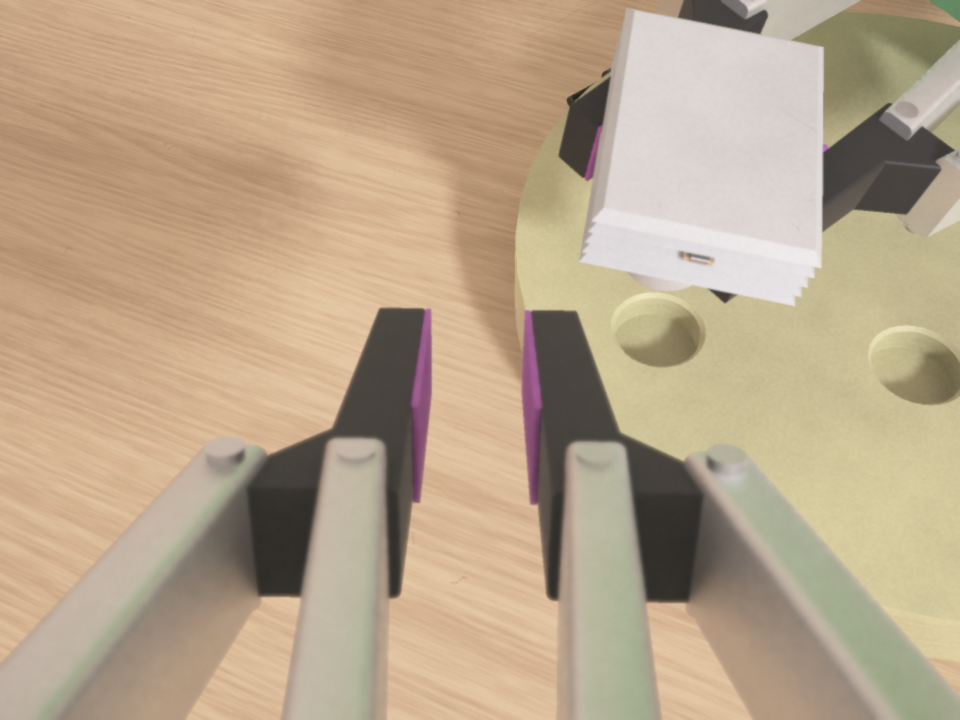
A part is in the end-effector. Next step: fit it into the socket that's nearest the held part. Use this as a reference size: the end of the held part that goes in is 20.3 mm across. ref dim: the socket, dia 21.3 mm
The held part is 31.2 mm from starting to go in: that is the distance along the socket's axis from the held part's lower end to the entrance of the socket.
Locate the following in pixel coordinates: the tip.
(661,254)

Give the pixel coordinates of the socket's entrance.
(658,328)

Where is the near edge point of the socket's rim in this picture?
(650,362)

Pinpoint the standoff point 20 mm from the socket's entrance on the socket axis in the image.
(670,276)

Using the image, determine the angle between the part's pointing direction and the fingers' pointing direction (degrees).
90

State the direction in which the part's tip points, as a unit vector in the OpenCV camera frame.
[-0.08, 0.48, 0.87]

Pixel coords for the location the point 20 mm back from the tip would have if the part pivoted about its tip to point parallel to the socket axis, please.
(675,187)

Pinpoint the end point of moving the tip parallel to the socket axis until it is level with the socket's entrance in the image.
(643,339)

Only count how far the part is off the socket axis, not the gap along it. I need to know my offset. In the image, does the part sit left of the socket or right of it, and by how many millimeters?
Left of it, 3 mm

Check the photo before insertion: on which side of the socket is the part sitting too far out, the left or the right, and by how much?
The left, 3 mm

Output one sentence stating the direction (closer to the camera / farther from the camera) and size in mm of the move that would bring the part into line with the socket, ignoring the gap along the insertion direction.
Move it 4 mm farther from the camera.

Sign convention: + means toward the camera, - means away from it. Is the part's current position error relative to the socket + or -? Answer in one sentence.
The error is +.

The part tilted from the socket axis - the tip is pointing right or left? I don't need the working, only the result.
Left

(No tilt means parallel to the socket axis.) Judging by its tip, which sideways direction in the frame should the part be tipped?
Right

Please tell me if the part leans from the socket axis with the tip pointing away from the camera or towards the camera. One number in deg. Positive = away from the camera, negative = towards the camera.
5

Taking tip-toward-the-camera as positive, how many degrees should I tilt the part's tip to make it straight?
5 degrees
